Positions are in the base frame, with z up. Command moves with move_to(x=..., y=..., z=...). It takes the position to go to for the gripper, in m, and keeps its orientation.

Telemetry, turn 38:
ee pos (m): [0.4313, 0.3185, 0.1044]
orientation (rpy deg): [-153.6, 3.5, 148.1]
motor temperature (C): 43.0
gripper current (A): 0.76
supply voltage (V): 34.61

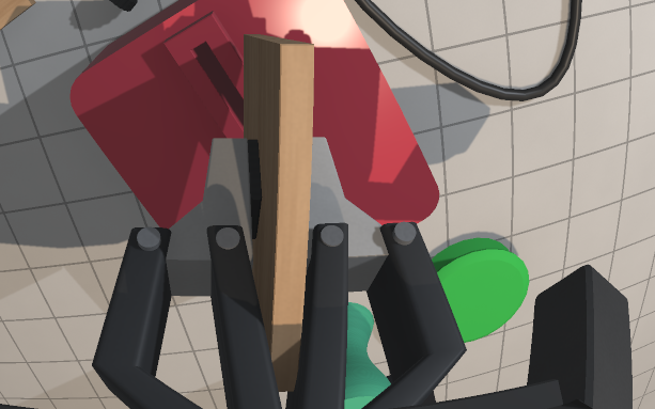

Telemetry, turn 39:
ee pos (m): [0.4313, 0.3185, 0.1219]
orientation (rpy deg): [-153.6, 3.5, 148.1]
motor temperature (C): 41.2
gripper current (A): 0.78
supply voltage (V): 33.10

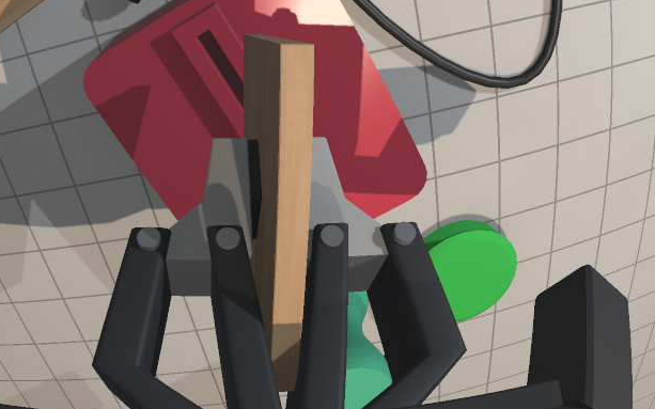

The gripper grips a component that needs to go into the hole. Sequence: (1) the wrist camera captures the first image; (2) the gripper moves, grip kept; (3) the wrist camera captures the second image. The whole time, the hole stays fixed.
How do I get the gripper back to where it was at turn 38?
move_to(x=0.4313, y=0.3185, z=0.1044)
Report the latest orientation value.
[-153.6, 3.5, 148.1]
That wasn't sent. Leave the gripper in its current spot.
move_to(x=0.4313, y=0.3185, z=0.1219)
